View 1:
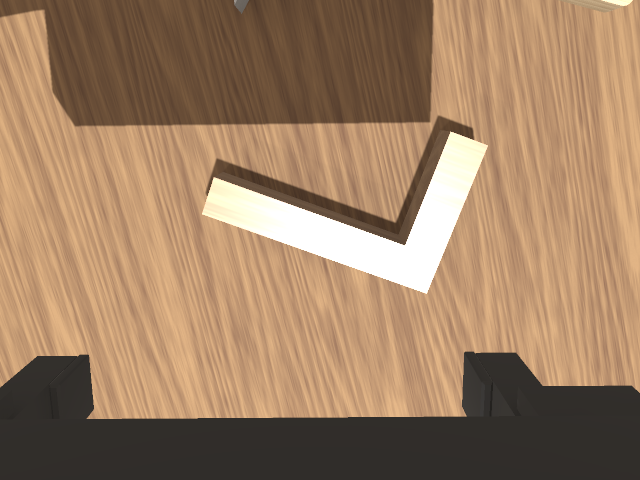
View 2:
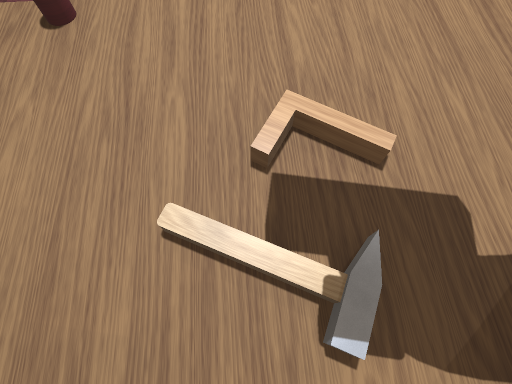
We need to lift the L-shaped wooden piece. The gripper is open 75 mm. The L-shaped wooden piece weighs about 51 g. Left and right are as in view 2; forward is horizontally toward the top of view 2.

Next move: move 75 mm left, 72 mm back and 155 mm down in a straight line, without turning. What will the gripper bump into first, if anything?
Nothing
